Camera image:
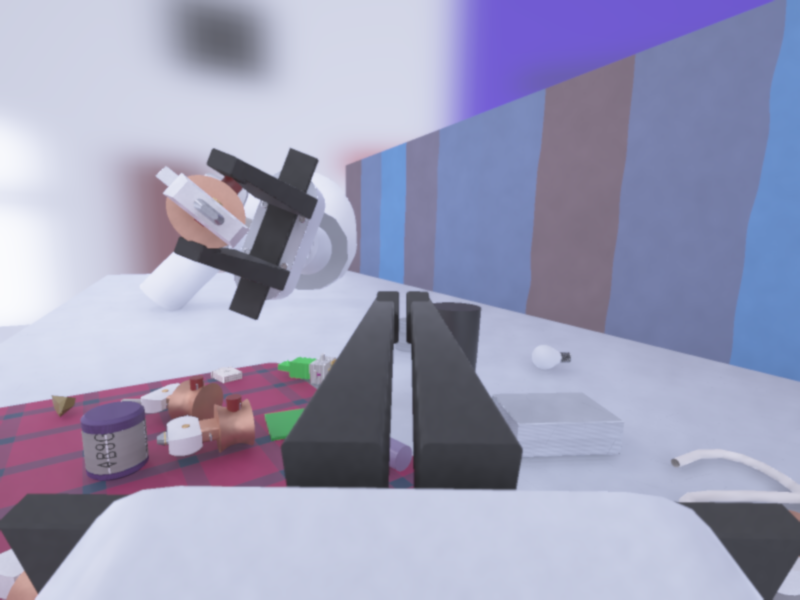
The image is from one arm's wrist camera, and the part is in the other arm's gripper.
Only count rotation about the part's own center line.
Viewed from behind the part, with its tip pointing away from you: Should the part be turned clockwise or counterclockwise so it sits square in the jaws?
clockwise
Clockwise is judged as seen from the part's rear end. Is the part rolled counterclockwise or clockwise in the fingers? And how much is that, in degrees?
19.2 deg counterclockwise
